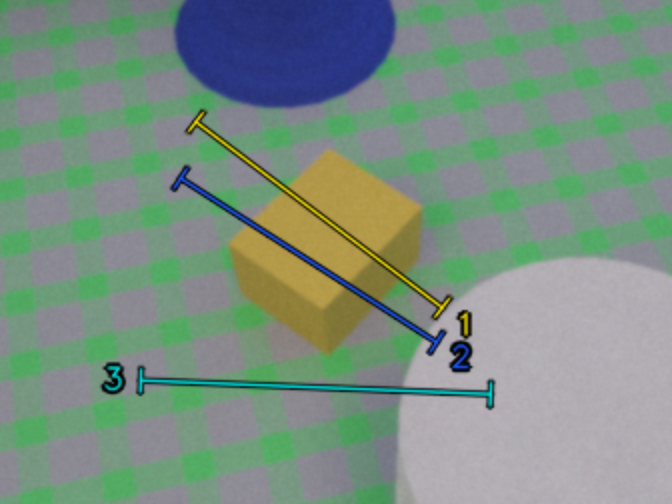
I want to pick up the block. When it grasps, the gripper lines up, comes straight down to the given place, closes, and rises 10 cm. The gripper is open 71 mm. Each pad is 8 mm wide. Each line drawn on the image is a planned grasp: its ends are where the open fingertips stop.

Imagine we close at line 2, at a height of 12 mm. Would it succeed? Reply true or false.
true
